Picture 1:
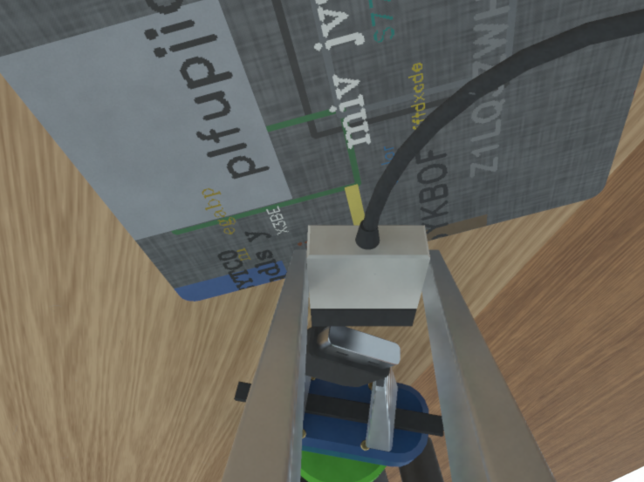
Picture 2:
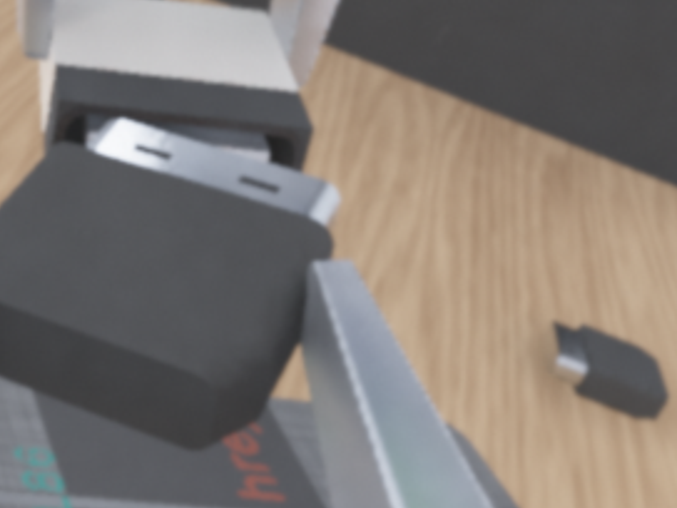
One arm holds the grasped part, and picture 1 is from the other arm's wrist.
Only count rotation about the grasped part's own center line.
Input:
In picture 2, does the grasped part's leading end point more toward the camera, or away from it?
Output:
away

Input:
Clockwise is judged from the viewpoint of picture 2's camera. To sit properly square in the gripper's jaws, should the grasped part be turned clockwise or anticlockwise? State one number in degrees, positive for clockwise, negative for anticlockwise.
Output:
-3
